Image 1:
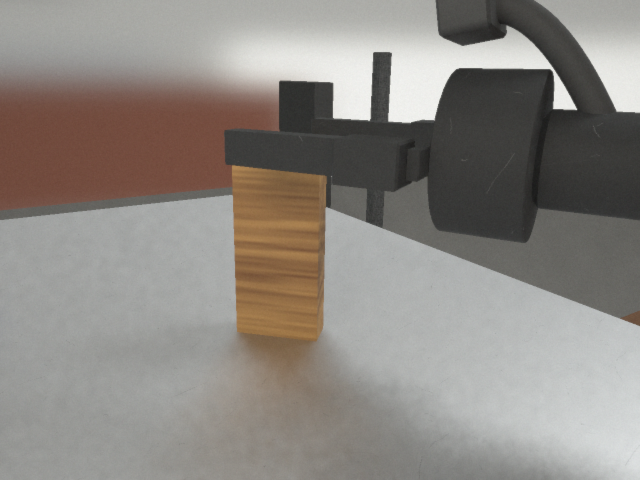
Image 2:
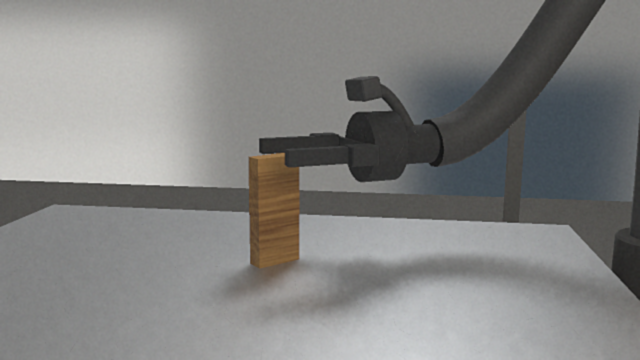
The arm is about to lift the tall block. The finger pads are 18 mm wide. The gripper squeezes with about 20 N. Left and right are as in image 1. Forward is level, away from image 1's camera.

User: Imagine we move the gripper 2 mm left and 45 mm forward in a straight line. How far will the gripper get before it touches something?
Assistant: About 30 mm
